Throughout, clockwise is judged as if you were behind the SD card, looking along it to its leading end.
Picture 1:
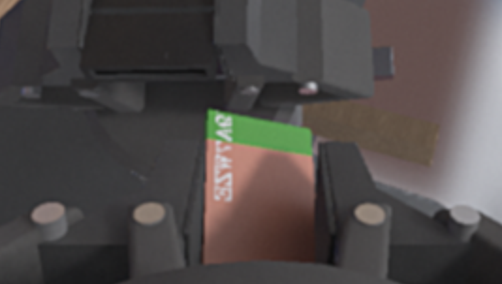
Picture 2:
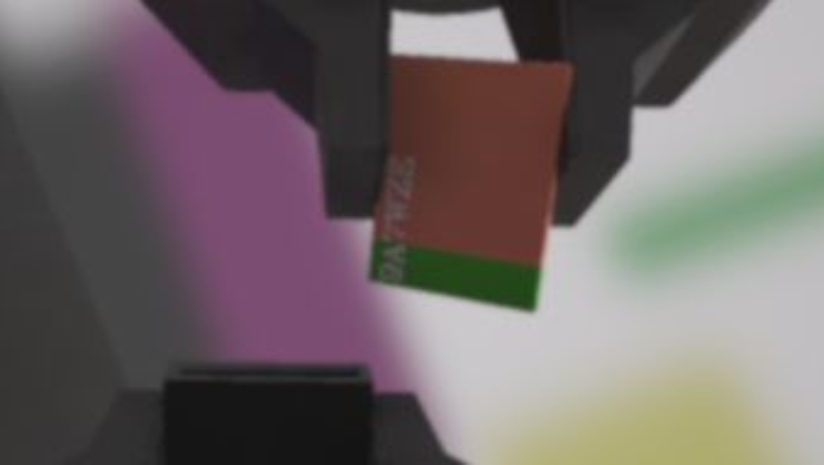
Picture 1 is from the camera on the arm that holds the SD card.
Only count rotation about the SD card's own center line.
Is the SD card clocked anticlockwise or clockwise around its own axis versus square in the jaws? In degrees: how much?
26° clockwise

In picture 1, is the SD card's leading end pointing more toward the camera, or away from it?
Away
